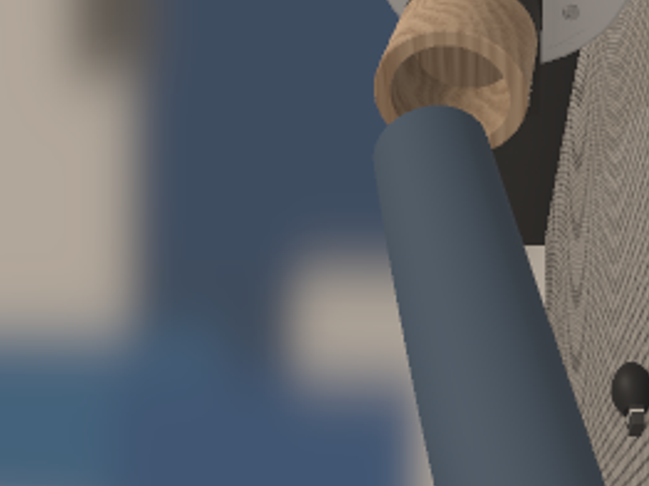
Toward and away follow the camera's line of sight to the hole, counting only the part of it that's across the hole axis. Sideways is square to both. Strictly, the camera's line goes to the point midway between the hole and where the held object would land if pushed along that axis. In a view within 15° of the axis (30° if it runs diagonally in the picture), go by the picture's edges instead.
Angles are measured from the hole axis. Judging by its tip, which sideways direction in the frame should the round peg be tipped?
Right
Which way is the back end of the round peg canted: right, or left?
It's canted right.
